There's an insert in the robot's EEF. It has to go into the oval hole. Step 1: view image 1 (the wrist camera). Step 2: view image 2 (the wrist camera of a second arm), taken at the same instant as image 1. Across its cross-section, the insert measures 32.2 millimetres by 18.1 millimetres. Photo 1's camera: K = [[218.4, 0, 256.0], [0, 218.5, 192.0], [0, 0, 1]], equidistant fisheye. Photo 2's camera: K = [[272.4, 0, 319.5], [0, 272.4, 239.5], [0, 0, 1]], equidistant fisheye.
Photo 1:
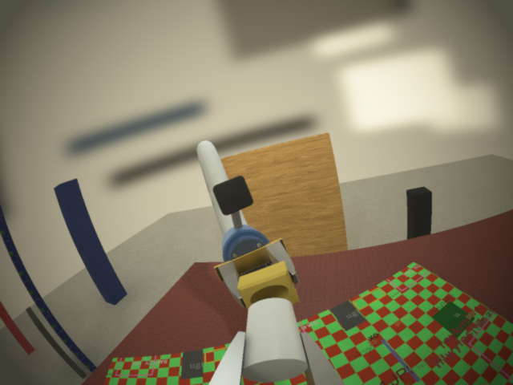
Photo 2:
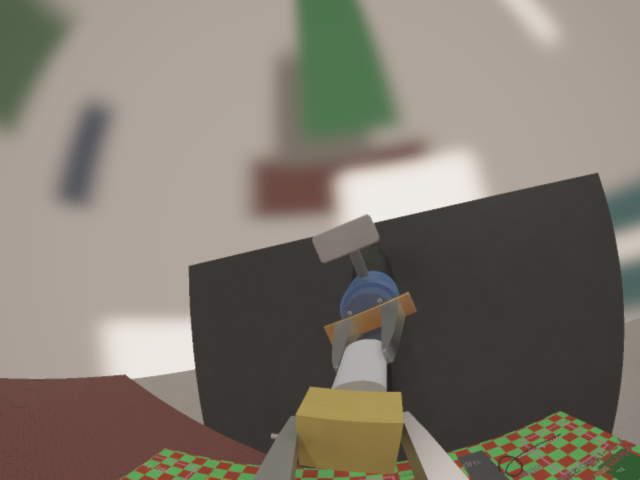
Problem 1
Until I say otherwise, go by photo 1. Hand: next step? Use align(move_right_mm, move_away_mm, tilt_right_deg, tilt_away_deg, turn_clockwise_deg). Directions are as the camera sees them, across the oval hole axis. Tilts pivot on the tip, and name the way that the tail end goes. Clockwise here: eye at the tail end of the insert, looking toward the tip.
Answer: align(0.1, -0.1, 0, 0, -12)
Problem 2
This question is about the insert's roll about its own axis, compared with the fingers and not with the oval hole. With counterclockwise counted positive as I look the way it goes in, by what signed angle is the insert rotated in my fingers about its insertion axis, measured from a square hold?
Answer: 12.6°
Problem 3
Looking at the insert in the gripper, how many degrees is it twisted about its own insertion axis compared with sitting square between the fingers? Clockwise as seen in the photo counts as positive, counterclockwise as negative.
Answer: -12.6°
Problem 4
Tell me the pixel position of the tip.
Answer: (270, 308)
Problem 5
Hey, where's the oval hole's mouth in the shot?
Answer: (269, 296)
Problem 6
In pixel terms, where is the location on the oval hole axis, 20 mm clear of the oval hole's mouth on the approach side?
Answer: (270, 309)
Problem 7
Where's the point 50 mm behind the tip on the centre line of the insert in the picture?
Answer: (273, 354)
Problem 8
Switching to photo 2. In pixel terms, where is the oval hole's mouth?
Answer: (353, 414)
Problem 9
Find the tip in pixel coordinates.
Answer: (357, 394)
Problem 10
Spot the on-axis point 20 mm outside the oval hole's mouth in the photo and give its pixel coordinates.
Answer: (357, 393)
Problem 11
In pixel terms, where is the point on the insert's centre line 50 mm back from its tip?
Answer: (364, 357)
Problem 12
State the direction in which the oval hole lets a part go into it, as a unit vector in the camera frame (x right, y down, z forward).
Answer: [-0.22, 0.02, -0.98]
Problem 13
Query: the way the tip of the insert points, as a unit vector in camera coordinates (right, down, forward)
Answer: [-0.22, 0.02, -0.98]
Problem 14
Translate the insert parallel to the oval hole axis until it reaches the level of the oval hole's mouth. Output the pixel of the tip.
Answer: (353, 414)
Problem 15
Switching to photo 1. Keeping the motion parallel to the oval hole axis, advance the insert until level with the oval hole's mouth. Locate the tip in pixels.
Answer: (269, 296)
